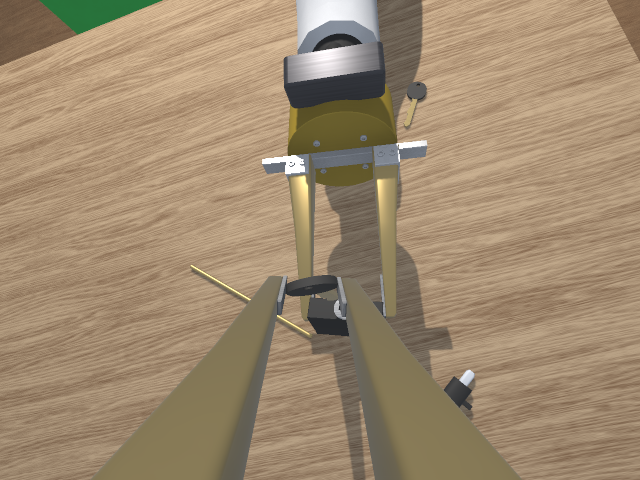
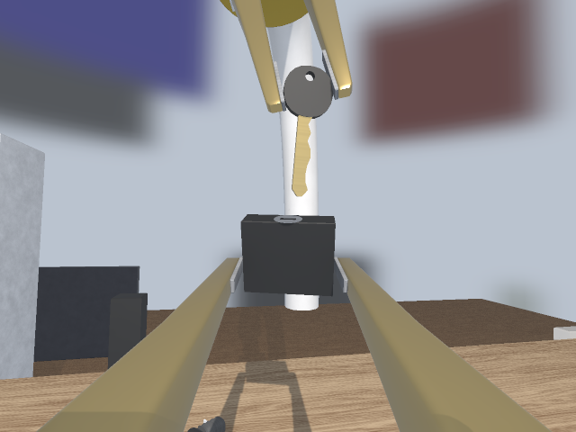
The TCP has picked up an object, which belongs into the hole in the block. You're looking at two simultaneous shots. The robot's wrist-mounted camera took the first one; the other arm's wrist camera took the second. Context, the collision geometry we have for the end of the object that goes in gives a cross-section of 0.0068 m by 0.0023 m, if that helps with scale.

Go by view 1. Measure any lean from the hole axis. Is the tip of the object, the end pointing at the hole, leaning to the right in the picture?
Yes

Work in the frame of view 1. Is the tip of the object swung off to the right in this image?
Yes.

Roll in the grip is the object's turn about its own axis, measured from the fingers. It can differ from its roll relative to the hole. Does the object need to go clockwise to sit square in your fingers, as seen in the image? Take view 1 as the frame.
Yes

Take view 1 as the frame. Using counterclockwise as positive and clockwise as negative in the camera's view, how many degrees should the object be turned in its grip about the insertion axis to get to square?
-11°

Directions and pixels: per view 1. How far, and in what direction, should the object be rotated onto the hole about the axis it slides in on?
14 degrees clockwise

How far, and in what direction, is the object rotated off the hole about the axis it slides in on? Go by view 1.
14 degrees counterclockwise

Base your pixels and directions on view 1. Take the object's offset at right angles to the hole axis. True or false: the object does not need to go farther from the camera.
True

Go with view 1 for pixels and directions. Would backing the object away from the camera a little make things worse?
Yes

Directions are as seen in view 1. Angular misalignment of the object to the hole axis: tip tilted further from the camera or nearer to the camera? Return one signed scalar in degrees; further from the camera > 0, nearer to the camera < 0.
+12

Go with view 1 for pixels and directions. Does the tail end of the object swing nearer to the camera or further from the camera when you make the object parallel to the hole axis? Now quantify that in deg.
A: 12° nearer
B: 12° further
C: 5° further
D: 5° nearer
B

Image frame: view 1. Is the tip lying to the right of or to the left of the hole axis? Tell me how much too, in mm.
left, 3.9 mm

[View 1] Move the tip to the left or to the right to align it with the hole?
right

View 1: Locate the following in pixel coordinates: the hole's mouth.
(345,308)

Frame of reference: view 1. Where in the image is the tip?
(334,297)

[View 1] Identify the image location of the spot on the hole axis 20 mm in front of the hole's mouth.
(341,295)

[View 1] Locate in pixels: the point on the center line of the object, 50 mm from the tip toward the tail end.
(307,284)

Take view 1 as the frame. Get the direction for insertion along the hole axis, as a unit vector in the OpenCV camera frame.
[0.16, 0.49, 0.86]

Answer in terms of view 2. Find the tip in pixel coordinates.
(299,196)

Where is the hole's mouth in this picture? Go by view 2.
(288,218)

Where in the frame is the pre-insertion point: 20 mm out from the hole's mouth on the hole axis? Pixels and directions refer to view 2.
(287,173)

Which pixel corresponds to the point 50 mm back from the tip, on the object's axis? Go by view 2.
(309,77)

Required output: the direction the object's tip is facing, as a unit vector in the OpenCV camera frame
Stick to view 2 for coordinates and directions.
[-0.08, 1.00, 0.04]

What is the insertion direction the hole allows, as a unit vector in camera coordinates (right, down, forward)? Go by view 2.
[0.01, 0.96, 0.28]

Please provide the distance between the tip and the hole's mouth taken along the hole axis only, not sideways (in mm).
10.6 mm

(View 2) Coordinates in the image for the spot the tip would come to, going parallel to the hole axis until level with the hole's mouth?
(298,220)

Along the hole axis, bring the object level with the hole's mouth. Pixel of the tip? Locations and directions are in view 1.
(336,304)

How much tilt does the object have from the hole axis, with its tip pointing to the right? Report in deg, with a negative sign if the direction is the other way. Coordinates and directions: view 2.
-5

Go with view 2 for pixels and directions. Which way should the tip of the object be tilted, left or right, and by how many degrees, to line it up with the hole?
Right, 5 degrees
